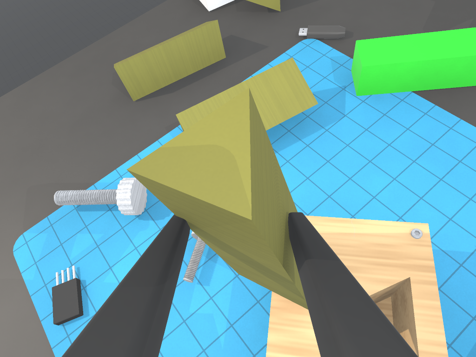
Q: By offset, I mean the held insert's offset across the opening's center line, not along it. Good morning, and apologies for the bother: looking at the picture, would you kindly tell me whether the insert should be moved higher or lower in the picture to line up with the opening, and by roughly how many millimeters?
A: Lower, by 24 mm
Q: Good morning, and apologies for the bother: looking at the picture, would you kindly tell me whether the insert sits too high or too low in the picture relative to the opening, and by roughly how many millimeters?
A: Too high, by 24 mm
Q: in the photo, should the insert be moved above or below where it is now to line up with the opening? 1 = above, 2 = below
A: 2
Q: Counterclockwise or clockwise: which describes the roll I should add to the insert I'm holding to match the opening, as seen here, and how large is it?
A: Clockwise, 8°.
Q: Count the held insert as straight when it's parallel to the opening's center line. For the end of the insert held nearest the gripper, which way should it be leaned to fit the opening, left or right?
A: right
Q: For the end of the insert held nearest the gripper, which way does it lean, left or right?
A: left
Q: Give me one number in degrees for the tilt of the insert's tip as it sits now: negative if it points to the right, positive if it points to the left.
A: -9°
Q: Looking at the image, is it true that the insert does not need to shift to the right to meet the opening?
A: No
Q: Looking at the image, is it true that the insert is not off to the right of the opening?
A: Yes
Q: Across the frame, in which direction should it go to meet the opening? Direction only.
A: right
